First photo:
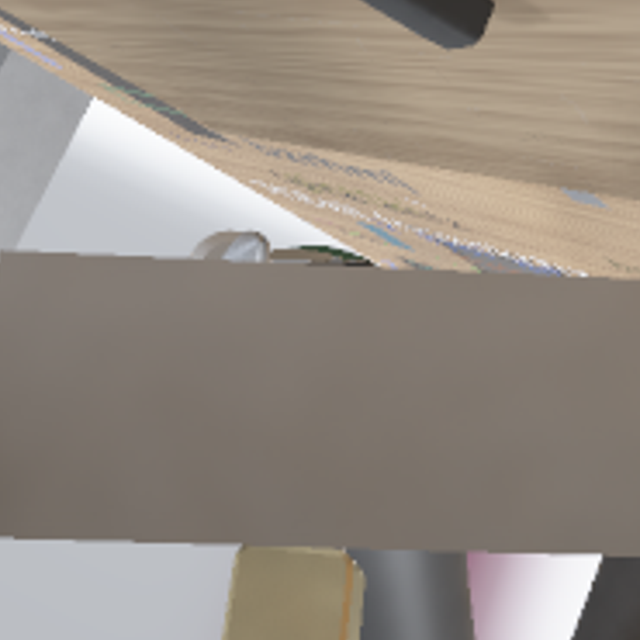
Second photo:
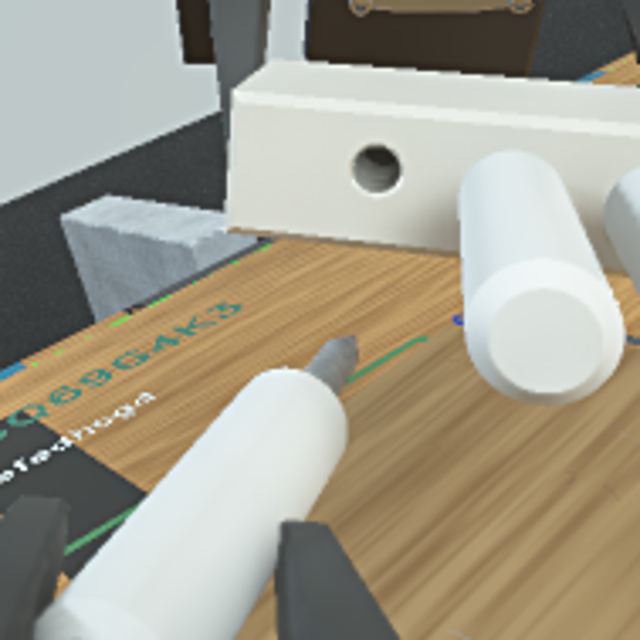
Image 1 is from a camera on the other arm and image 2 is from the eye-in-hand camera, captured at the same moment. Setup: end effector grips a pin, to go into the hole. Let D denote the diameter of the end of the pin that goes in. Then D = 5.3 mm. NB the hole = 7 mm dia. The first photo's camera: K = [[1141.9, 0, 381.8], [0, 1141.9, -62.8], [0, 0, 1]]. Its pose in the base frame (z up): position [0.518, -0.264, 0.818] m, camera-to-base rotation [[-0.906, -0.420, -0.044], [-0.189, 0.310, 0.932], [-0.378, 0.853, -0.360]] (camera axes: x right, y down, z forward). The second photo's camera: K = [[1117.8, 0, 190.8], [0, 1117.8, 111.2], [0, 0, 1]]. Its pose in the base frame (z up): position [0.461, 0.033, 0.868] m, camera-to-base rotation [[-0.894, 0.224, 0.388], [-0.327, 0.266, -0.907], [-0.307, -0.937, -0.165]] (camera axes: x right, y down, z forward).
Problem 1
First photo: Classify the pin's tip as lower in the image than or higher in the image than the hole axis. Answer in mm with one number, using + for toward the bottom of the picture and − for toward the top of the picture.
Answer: -23.2
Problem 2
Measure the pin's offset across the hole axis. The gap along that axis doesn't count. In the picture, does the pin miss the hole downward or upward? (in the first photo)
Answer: It misses upward in the picture.
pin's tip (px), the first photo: (260, 239)
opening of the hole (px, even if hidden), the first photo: (253, 432)
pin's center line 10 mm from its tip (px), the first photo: (249, 252)
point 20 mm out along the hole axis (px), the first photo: (255, 439)
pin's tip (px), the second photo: (354, 337)
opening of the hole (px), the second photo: (376, 170)
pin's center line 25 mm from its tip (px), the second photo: (304, 405)
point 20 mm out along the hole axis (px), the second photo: (367, 203)
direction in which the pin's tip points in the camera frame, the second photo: [0.37, -0.15, 0.92]
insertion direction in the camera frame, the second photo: [0.22, -0.16, 0.96]
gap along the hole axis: 6.4 mm
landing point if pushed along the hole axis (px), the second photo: (357, 322)
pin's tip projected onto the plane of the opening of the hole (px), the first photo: (259, 229)
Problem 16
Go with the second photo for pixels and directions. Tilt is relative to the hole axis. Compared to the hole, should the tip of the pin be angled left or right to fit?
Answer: Left.
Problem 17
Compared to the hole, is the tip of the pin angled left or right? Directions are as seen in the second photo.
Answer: Right.
